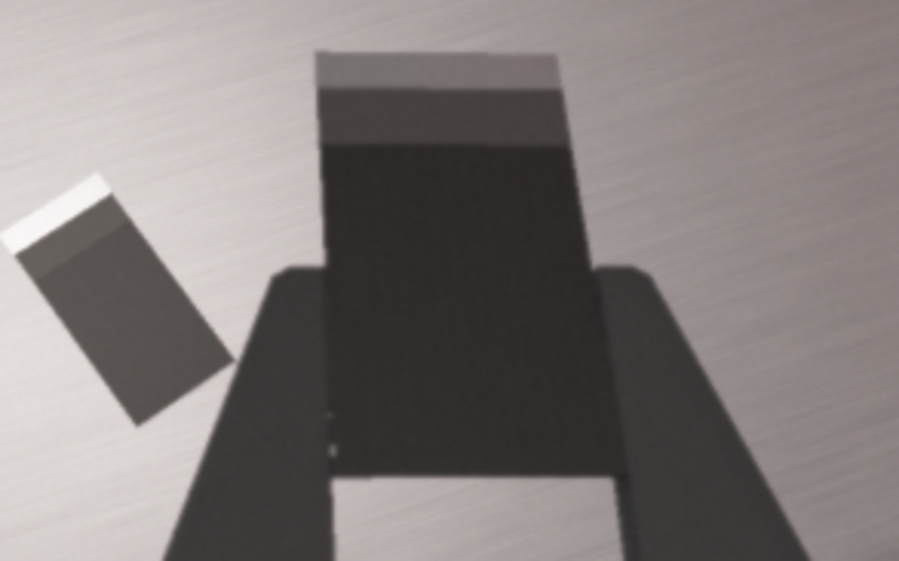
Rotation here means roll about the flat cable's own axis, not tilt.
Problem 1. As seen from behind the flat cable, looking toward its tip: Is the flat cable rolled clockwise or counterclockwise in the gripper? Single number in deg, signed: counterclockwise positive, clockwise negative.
0

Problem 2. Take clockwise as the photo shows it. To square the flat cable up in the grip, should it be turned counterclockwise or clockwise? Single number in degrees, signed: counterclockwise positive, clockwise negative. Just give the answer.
0
